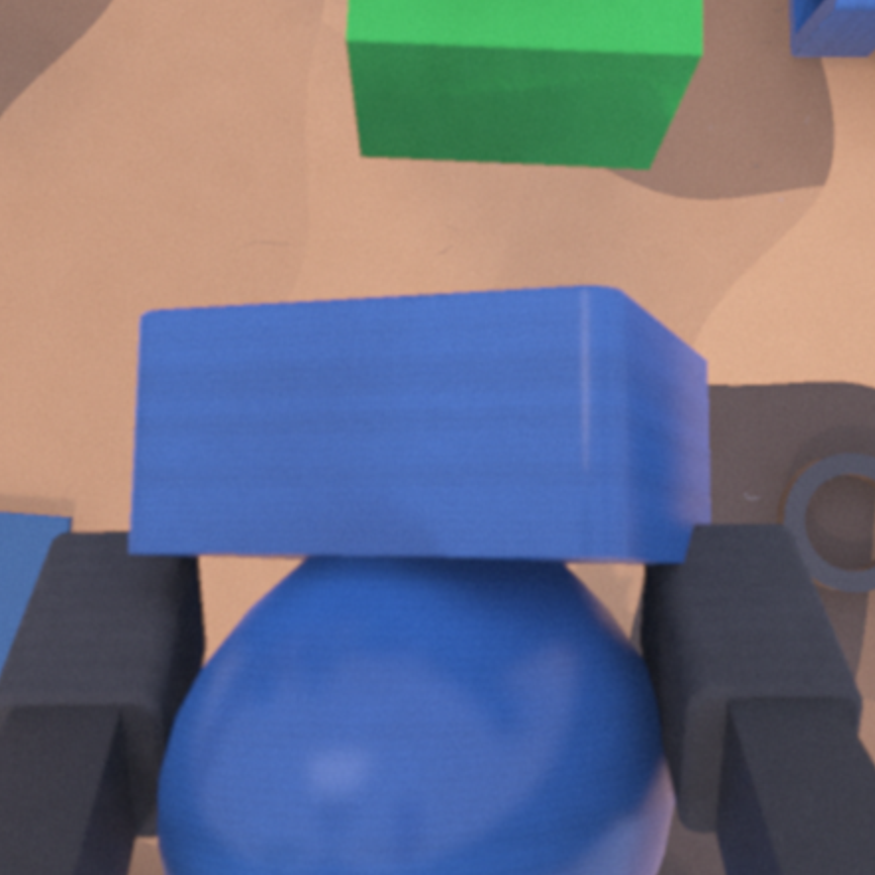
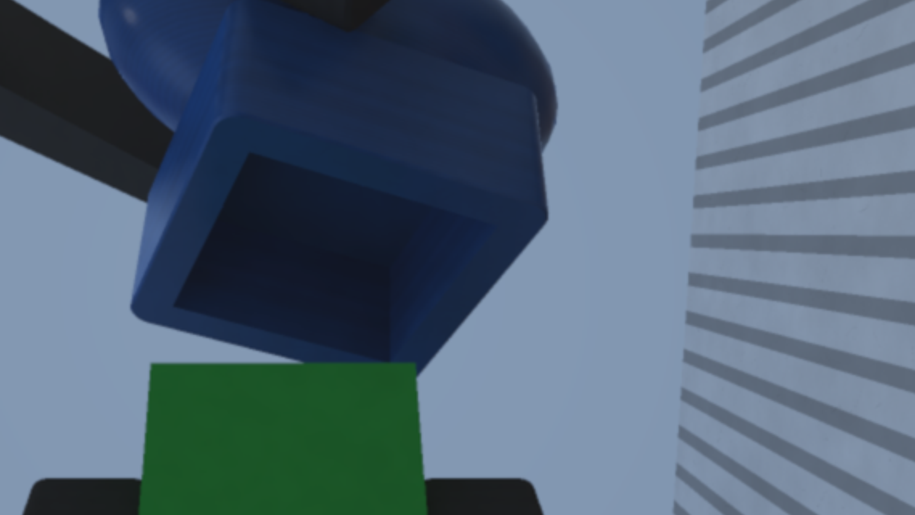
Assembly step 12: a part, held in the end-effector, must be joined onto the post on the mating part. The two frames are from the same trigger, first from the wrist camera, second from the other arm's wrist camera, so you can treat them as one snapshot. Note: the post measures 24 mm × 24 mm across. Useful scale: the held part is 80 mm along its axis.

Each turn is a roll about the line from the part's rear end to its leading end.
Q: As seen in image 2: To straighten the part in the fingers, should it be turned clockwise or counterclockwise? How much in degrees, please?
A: Counterclockwise, 20°

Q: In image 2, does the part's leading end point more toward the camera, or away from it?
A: Toward

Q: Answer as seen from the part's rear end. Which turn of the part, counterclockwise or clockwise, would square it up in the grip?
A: Clockwise
